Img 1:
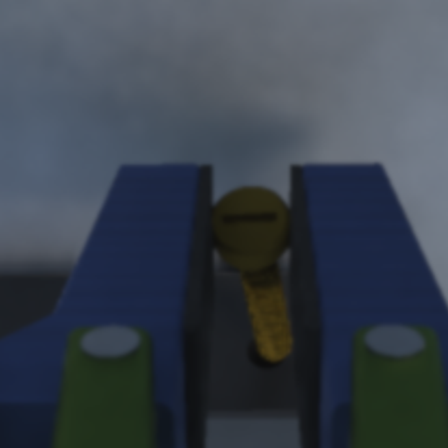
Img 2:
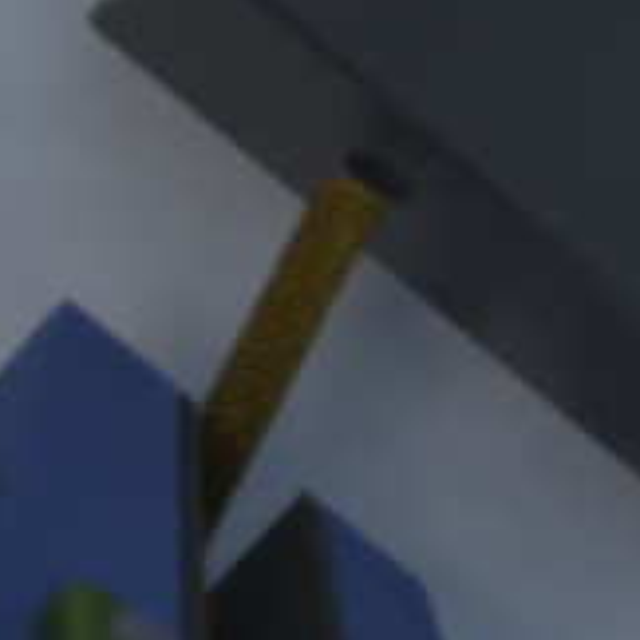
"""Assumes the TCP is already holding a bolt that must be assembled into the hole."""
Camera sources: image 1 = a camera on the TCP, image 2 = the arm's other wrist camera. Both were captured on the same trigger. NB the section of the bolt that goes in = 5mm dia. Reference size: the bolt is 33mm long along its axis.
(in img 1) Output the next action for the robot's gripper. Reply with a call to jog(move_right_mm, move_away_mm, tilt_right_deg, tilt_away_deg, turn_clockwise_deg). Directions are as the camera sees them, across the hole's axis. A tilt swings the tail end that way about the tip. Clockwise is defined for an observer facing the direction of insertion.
jog(-1.1, 0.4, 5, 3, 0)
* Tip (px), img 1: [274, 344]
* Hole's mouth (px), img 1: [266, 350]
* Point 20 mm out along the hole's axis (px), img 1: [266, 274]
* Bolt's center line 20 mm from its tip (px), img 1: [260, 273]
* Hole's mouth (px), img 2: [378, 177]
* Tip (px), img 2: [349, 196]
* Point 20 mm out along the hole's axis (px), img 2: [225, 409]
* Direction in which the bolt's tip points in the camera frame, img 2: [0.46, -0.82, 0.33]
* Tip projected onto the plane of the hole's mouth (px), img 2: [369, 167]
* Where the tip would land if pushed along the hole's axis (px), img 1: [274, 353]
